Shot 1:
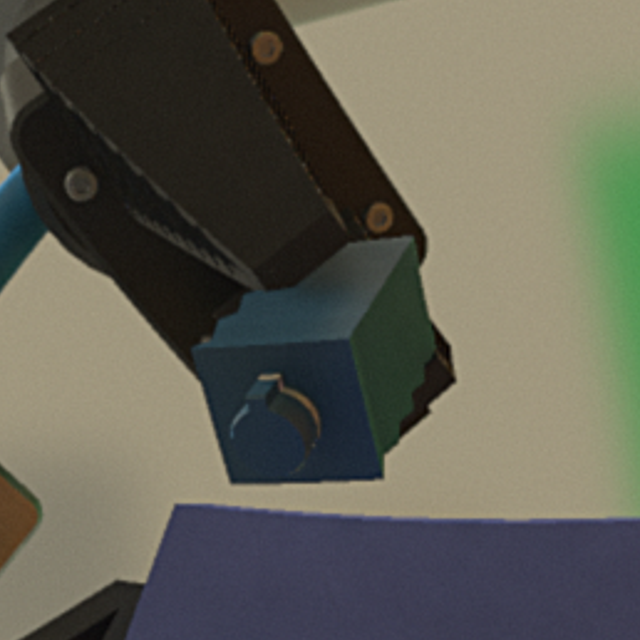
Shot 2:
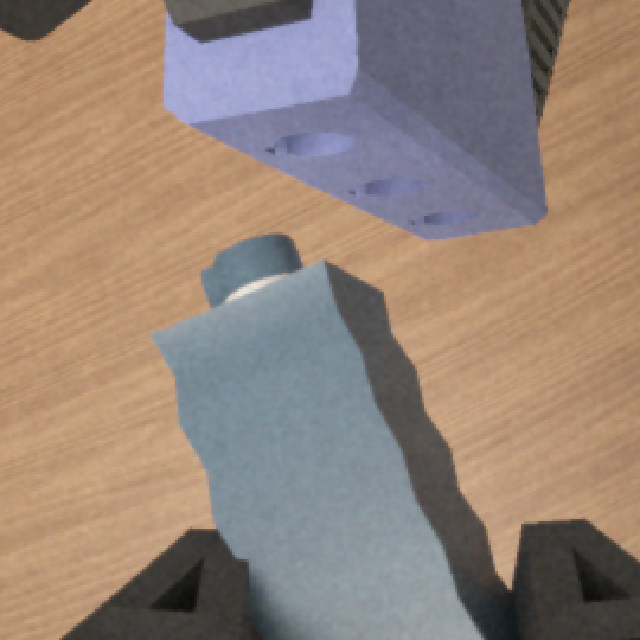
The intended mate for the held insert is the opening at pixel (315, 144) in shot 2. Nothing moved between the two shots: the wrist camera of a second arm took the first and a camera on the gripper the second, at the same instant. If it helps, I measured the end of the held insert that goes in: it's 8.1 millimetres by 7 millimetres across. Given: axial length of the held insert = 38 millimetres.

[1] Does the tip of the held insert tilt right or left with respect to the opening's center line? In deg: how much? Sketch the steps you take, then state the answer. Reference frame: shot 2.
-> Tip at [252, 252]
30 mm back along its center line: [390, 605]
If it were straight, that would be at [264, 622]
The difference has a component of 125.1 px right
At about 13.72 px/mm, that's 125.1 / 13.72 = 9.1 mm
Its rear end leans asin(9.1 / 30) = 18° that way, so its tip points left
Answer: Left, 18 degrees
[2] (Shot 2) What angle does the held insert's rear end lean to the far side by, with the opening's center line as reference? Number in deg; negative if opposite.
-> -9
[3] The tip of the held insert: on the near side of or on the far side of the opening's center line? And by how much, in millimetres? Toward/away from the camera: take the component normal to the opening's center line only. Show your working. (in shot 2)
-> Shot 2: tip at [252, 252], opening at [315, 144]
Shot 1: tip at [267, 444], opening at [361, 568]
Let g be the gap along the axis, d the offset away from shot 2's camera, and s the offset to the right in shot 2
s ≈ -5.6 mm
In shot 2 it looks 8.6 mm out along the axis: 0.96 g + 0.3 d + 0.01 s = 8.6
In shot 1 it looks -9.8 mm across the axis (right is positive): 0.72 d + 0.69 s = -9.8
Solving: g = 11.6 mm, d = -8.2 mm
Answer: Near side, 8.2 mm
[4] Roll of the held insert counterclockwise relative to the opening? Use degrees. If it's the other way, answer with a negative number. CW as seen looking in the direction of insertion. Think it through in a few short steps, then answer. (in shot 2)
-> Across its tip, its midline runs from [209, 271] to [296, 231]
Matched to the opening, that would run from [212, 272] to [293, 230]
So it's rolled about 7° clockwise
Answer: -7
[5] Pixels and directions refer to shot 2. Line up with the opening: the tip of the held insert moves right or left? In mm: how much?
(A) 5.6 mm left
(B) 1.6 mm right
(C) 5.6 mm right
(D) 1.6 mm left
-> C
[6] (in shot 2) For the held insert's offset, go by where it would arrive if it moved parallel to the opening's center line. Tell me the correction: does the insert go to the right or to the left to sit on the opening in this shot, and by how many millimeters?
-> To the right, 5.6 millimeters
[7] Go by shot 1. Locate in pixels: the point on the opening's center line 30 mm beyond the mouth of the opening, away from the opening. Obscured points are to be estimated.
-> [411, 318]
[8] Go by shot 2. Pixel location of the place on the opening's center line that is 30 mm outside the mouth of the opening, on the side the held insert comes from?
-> [329, 474]
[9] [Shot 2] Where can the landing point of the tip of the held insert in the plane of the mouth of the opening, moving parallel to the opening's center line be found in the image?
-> [250, 116]
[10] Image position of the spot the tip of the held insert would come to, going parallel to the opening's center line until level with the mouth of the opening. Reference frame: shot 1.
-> [235, 550]
